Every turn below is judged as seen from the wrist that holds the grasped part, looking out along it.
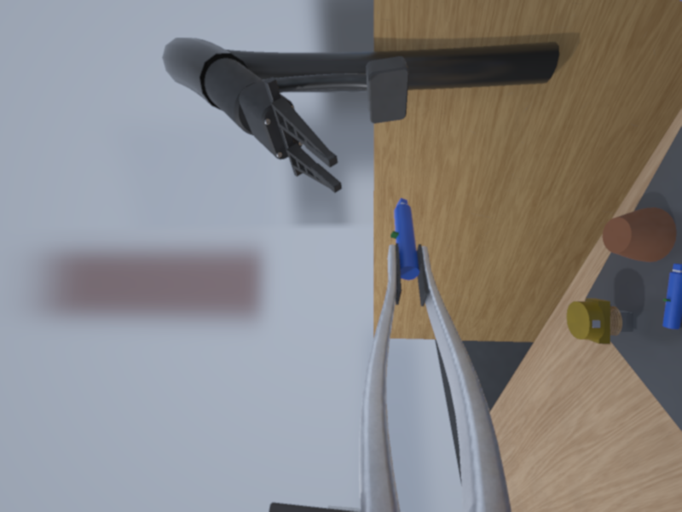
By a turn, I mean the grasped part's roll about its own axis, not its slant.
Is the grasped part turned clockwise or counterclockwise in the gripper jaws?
Clockwise
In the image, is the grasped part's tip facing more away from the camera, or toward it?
Away
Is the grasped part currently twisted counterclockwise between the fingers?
No
